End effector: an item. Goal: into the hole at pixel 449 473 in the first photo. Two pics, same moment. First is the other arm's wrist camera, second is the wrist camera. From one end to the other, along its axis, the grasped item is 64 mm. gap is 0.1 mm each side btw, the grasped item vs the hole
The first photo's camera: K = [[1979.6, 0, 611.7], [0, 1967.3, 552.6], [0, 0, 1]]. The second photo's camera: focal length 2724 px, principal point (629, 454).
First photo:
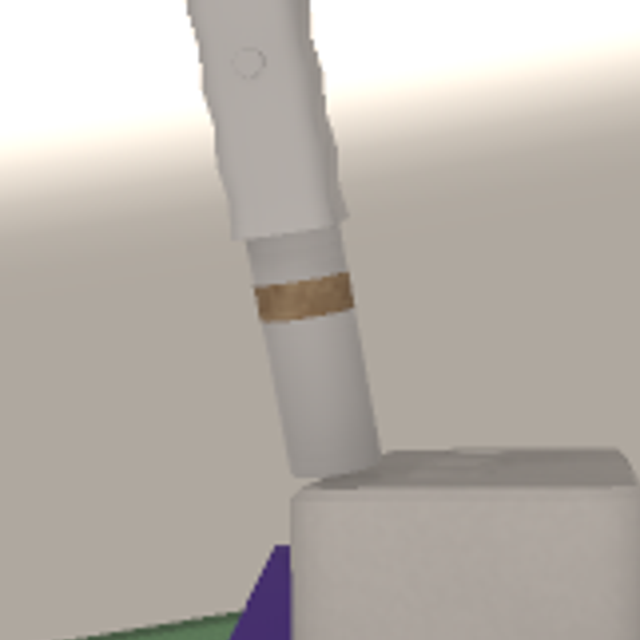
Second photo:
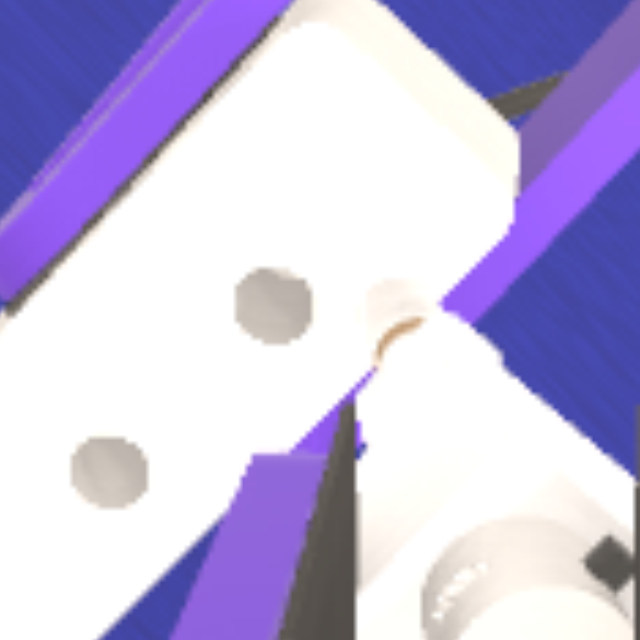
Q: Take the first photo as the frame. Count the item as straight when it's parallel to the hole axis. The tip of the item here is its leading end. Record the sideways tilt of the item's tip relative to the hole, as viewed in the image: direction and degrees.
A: Right, 9°
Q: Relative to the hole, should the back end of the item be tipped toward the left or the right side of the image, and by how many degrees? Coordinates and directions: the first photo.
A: Toward the right side, 9 degrees
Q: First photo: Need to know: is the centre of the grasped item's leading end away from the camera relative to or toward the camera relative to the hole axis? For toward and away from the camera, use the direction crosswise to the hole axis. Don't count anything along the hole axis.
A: Toward
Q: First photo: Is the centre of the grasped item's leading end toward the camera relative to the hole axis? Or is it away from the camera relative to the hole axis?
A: Toward
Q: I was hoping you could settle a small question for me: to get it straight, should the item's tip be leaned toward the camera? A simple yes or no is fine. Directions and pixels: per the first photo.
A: Yes
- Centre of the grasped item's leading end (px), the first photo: (336, 468)
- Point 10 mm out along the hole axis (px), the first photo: (447, 333)
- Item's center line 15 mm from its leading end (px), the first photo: (295, 248)
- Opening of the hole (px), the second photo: (273, 305)
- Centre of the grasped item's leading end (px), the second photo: (398, 313)
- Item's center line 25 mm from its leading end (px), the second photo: (445, 428)
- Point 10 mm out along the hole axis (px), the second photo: (257, 349)
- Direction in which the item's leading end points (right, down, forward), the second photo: [-0.20, -0.37, 0.91]
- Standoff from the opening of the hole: 0.8 mm
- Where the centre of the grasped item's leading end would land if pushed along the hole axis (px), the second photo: (399, 309)
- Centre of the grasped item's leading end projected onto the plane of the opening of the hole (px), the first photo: (336, 479)
